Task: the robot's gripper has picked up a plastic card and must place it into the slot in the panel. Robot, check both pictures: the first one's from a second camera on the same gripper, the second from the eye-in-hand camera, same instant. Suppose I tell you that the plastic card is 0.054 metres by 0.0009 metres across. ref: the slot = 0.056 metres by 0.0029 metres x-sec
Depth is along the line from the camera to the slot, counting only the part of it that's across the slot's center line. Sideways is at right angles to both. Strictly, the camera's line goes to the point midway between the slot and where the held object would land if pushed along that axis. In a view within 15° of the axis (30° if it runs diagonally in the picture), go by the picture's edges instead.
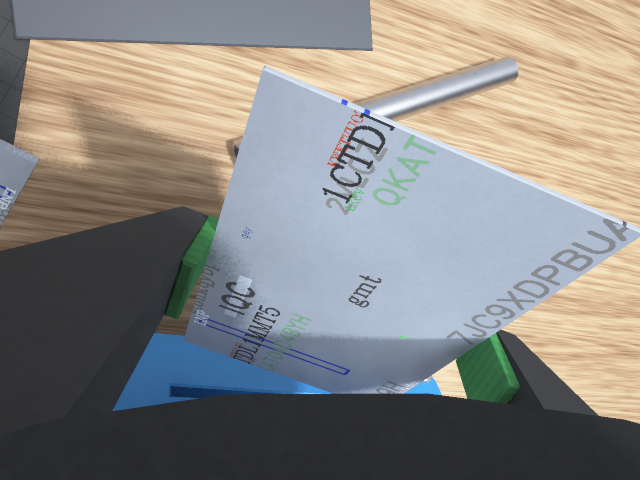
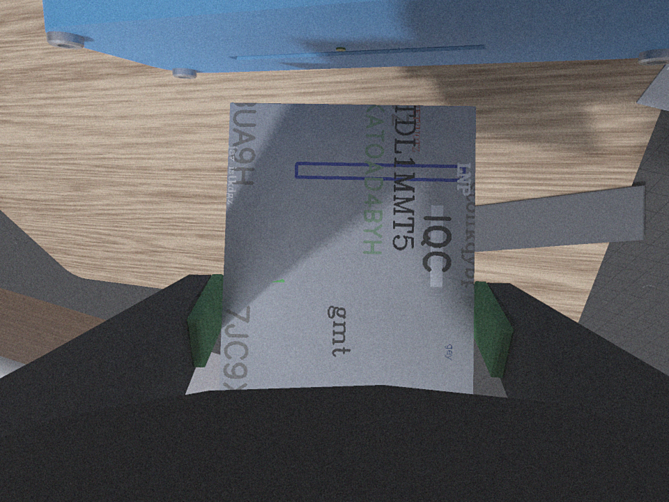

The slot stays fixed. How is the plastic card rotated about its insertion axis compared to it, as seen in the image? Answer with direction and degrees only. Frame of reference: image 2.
clockwise 17 degrees
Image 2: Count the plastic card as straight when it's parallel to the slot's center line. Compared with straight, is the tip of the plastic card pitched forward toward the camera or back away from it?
The tip is pitched back away from the camera.
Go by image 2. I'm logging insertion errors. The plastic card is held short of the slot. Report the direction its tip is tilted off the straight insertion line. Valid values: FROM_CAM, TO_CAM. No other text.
FROM_CAM
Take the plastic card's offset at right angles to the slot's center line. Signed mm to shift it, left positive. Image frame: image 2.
1.4 mm
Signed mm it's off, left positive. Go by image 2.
-1.4 mm
